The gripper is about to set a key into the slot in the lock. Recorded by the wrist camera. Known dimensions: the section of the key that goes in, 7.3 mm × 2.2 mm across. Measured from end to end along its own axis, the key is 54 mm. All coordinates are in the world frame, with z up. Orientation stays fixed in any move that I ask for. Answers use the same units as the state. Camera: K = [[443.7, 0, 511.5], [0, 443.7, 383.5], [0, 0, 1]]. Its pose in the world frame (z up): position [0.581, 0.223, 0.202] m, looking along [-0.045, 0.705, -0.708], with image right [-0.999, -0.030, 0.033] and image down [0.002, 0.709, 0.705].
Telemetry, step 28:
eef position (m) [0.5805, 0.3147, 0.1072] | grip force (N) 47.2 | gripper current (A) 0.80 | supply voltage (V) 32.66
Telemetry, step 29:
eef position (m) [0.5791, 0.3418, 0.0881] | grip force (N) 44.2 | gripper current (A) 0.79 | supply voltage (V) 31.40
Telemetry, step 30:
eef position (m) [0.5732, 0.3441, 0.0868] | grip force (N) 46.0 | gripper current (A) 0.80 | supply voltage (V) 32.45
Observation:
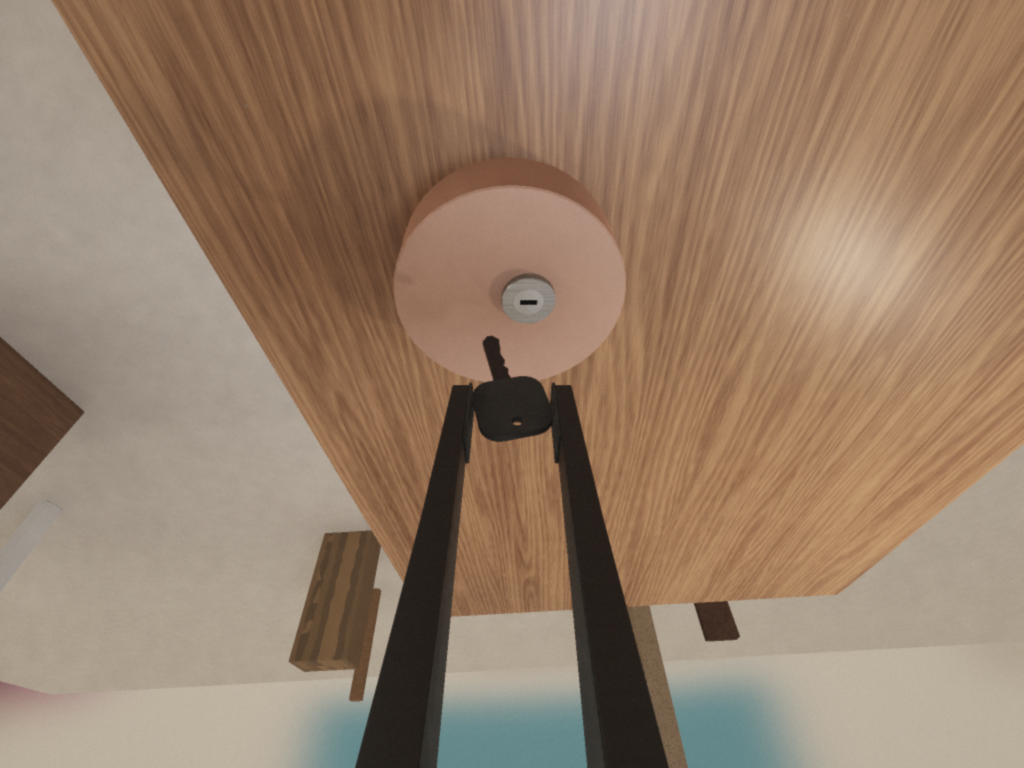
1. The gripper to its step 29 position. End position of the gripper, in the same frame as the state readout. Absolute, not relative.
[0.5791, 0.3418, 0.0881]
